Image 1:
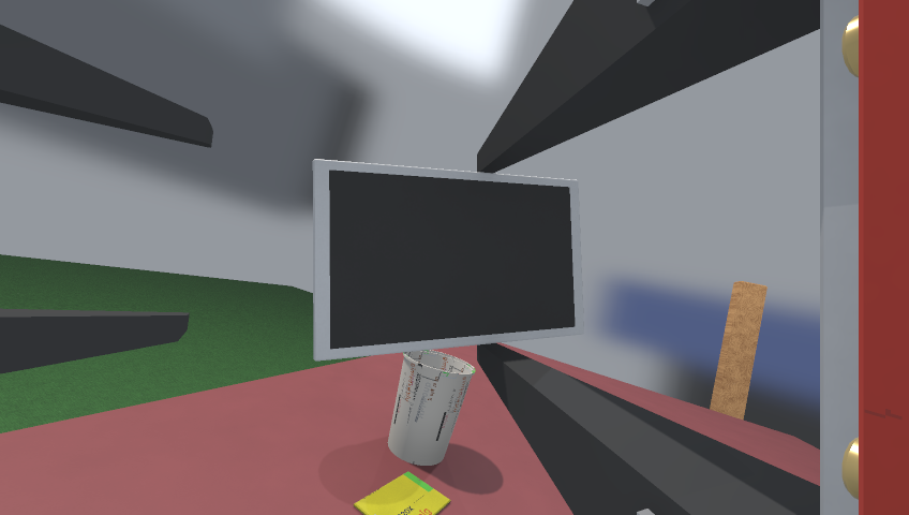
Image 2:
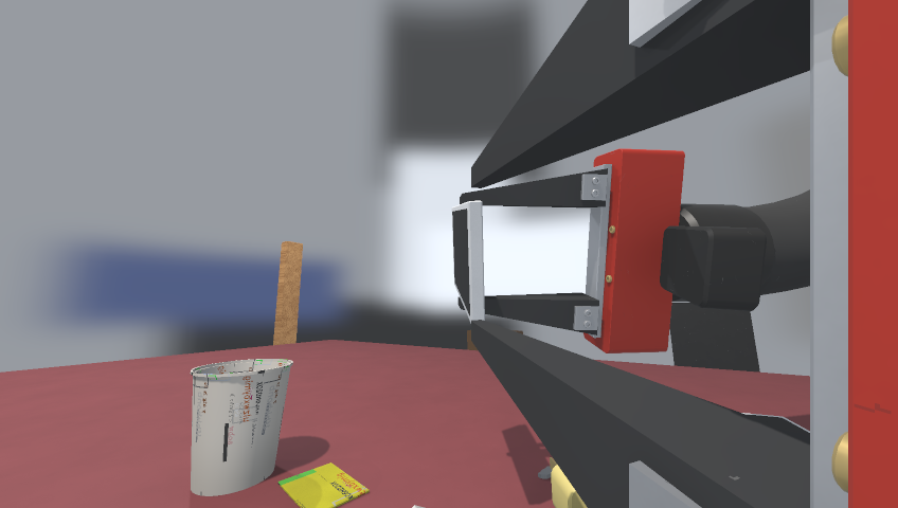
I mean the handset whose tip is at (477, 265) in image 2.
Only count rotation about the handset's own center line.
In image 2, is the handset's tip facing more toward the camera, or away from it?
toward
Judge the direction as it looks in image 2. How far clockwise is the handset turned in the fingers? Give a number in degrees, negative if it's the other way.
-2.8
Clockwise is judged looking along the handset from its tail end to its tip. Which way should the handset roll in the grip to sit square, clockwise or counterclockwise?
counterclockwise
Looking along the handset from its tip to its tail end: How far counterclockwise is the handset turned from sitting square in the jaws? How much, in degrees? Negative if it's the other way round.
2.8
